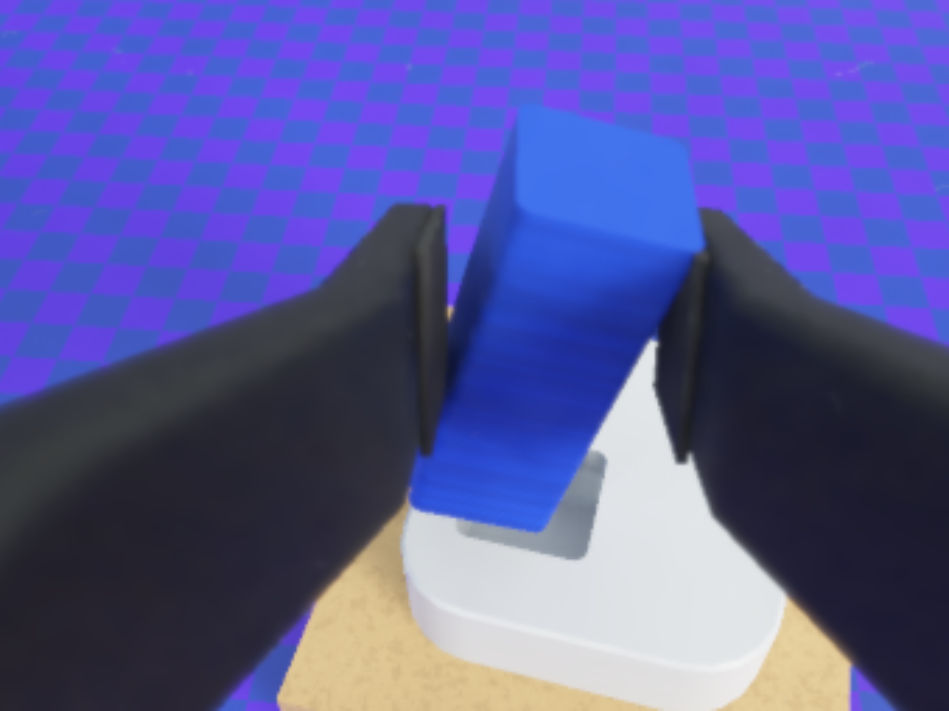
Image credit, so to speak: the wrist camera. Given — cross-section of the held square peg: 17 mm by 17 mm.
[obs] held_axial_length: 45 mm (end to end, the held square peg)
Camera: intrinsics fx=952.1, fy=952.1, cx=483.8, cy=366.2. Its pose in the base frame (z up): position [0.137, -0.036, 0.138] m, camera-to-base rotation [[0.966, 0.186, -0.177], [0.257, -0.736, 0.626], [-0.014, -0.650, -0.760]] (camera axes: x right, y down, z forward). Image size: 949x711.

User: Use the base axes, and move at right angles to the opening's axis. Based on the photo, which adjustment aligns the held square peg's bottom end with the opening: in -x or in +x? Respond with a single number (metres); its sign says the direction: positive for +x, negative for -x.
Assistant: 0.0061
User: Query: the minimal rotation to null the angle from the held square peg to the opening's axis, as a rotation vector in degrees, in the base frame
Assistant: [6, -15, 0]
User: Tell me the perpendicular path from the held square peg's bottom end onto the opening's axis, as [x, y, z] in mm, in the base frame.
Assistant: [6.1, 3.6, 0.0]
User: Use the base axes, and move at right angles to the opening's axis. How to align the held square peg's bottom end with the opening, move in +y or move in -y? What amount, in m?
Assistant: 0.0036 m +y
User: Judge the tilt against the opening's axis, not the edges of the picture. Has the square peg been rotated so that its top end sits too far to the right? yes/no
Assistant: yes
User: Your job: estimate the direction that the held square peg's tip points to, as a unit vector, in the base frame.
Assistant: [-0.25, -0.10, -0.96]
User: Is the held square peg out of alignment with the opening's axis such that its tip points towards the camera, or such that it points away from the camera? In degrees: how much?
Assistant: 2.5 degrees towards
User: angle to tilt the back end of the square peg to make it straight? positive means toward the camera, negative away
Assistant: +2.5°
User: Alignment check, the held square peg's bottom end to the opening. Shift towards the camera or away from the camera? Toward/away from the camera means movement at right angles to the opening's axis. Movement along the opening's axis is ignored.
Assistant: Away
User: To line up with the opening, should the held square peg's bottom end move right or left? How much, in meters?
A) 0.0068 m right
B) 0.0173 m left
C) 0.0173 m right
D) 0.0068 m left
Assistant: A
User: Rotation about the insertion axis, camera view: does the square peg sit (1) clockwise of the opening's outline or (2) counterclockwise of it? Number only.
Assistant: 2
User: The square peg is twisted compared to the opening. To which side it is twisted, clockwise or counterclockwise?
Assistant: Counterclockwise
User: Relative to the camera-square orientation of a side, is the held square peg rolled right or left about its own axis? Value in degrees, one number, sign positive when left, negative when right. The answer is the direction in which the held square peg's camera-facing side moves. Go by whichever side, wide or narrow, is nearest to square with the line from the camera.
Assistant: -16.3
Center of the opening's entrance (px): (533, 492)
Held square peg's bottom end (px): (480, 465)
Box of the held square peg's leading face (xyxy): [407, 400, 546, 534]
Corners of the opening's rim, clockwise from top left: (486, 428), (609, 453), (585, 563), (451, 533)
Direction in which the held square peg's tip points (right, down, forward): [-0.26, 0.66, 0.71]
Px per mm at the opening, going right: 7.5
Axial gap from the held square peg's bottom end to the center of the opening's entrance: 0.0092 m
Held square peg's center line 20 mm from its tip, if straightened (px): (477, 359)
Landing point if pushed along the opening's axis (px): (481, 504)
